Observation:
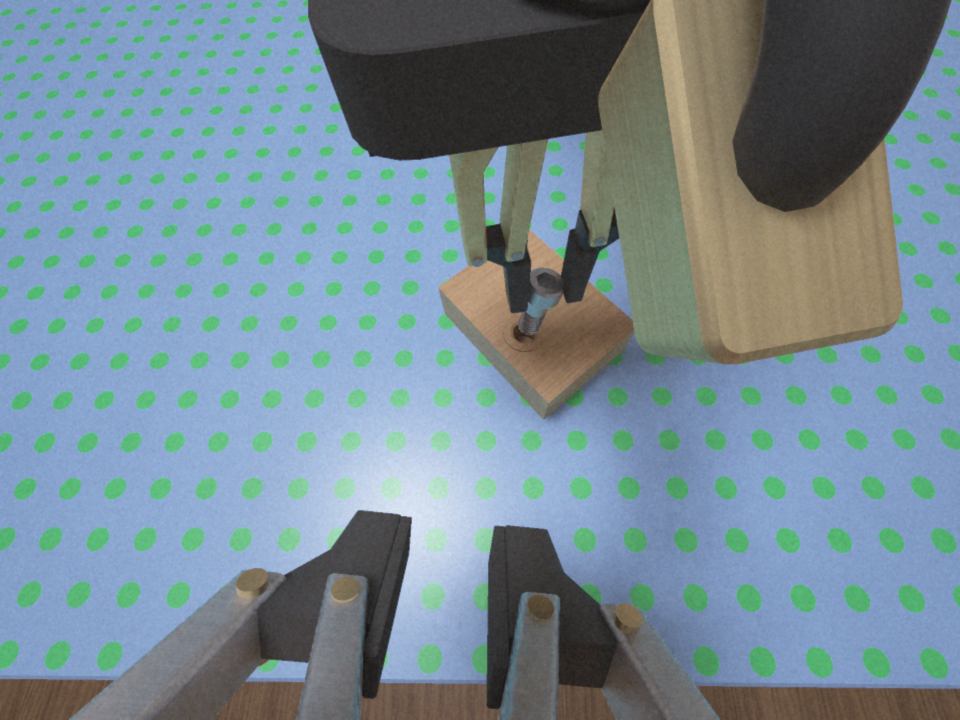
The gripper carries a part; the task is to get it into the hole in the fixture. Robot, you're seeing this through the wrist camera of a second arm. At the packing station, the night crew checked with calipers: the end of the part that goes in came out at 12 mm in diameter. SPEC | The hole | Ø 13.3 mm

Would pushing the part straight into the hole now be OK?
No. Tilt the part's top 9.9 degrees left and 9.1 degrees toward the camera, pivoting on its leading end. Shift the part 2 mm left and 4 mm away from the camera. Then slide it straight in.

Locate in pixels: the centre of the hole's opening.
x=524, y=331

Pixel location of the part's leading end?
x=528, y=326

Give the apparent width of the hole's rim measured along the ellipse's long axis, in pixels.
23 px

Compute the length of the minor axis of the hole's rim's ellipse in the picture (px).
20 px

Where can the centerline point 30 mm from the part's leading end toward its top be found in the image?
x=543, y=290

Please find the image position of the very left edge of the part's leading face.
x=517, y=324

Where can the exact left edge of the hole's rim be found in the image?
x=512, y=330

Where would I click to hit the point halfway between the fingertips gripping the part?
x=543, y=295

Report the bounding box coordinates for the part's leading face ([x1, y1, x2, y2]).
[517, 317, 538, 335]

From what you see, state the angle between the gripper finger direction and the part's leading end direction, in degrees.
13.0 degrees

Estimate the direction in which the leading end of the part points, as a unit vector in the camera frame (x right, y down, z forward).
[-0.16, 0.52, 0.84]

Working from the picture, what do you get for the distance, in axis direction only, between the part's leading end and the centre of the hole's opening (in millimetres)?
15 mm

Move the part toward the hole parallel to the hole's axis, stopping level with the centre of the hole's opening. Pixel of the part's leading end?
x=527, y=338

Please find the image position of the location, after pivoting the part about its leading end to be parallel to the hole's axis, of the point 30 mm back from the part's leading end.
x=531, y=296
